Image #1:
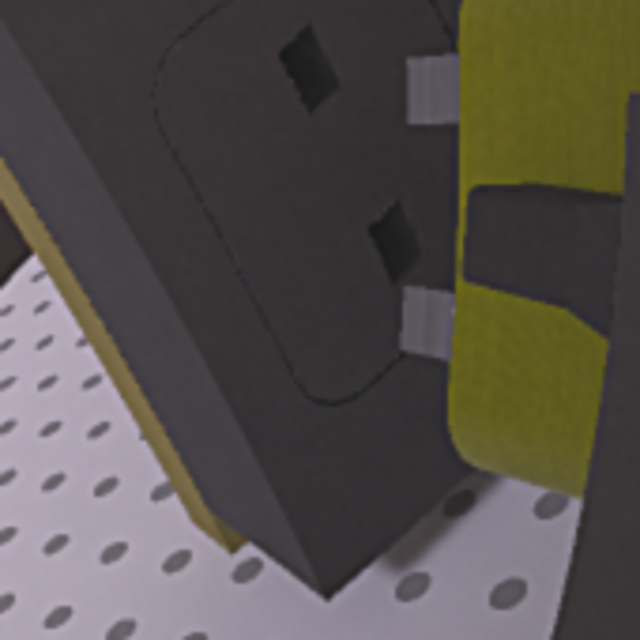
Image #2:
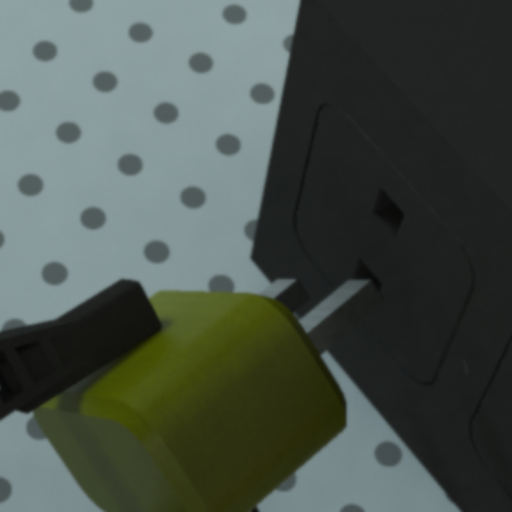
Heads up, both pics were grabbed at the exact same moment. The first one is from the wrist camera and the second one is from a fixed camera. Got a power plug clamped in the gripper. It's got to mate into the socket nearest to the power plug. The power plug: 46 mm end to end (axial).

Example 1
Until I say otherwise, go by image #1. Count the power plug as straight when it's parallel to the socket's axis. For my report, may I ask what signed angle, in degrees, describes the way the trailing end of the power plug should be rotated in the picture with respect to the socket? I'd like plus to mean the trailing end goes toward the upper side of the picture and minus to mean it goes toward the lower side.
-4°
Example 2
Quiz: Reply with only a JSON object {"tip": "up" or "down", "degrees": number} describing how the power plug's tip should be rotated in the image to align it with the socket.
{"tip": "up", "degrees": 4}
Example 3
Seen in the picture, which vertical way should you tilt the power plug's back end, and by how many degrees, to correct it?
Down, 4°
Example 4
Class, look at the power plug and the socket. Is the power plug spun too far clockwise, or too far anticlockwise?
clockwise
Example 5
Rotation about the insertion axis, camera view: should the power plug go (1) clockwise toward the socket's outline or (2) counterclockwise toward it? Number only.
2
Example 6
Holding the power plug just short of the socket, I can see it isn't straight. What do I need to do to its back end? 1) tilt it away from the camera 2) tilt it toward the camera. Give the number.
2
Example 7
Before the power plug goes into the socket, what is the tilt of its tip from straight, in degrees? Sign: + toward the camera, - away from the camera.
+5°
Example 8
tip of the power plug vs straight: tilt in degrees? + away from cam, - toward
-5°
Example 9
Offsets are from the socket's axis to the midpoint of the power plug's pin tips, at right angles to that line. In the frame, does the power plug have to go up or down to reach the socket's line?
It has to go up in the frame.
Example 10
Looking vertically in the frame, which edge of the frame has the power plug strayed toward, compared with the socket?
The bottom edge
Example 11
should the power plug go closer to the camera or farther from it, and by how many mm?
closer to the camera, 2.9 mm
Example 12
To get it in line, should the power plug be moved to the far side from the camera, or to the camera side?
To the camera side, 2.9 mm.
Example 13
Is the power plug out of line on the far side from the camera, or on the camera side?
On the far side from the camera, 2.9 mm.
